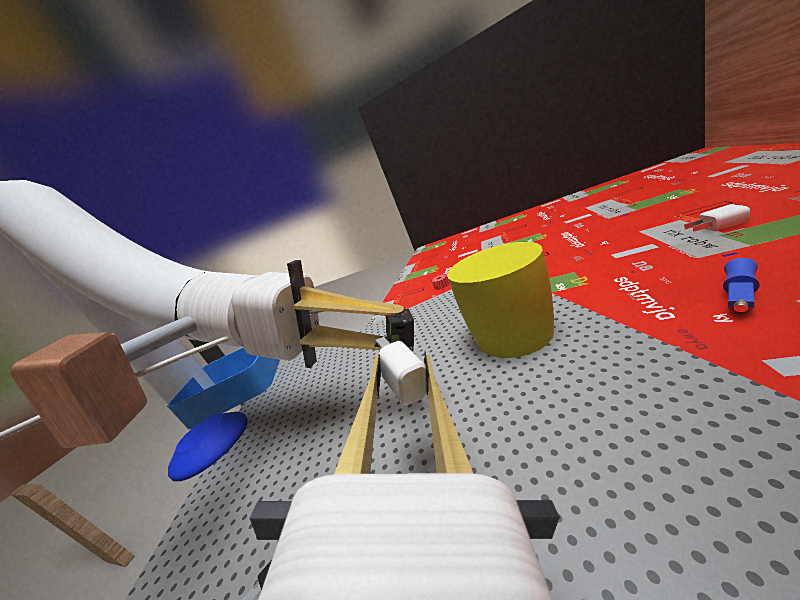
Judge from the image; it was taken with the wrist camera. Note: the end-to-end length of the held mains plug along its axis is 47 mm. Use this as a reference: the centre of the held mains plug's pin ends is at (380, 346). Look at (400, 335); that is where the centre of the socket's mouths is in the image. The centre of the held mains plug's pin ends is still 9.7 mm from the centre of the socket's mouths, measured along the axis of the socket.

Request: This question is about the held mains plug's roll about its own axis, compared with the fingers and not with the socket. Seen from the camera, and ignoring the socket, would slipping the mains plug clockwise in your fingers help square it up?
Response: Yes
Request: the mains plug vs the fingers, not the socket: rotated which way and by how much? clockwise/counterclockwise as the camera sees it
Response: counterclockwise, 5°
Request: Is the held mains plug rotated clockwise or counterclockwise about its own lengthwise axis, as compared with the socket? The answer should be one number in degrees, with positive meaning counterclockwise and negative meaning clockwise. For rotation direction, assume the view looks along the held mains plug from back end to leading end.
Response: 6
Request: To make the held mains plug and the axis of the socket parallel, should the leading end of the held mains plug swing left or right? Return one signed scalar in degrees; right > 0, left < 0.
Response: 17
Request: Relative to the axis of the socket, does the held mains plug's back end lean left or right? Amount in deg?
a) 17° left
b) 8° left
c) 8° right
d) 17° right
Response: d
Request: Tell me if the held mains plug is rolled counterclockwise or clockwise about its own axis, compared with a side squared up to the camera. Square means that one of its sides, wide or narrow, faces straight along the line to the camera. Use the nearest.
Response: Clockwise
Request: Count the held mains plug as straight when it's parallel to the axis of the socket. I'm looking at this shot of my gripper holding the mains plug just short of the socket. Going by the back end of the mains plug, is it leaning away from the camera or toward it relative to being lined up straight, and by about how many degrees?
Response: Away from the camera, 5°
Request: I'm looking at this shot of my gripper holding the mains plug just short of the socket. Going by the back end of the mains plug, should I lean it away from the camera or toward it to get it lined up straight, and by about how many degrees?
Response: Toward the camera, 5°
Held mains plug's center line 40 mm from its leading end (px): (409, 379)
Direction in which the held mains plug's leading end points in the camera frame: [-0.48, -0.35, 0.80]
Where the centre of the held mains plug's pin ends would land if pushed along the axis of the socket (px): (379, 339)
